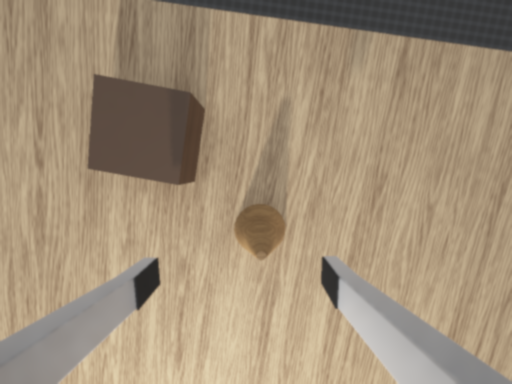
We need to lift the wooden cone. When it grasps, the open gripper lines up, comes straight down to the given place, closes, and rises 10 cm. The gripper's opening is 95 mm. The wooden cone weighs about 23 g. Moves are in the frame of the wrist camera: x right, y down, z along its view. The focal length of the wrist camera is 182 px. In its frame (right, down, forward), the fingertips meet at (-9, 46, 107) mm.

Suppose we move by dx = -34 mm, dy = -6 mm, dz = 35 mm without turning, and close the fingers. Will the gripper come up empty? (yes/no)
yes

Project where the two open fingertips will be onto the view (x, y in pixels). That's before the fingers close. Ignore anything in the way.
(139, 243) and (261, 243)
